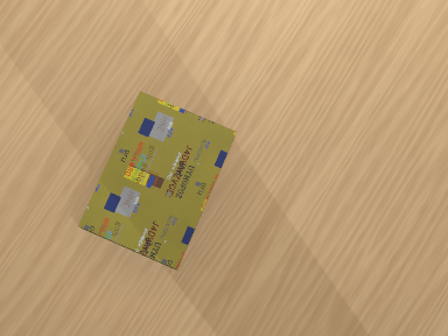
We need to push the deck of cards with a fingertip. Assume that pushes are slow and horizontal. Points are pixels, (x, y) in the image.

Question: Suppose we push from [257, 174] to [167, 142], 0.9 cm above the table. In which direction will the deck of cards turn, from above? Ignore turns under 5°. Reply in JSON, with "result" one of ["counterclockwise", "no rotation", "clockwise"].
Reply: {"result": "counterclockwise"}
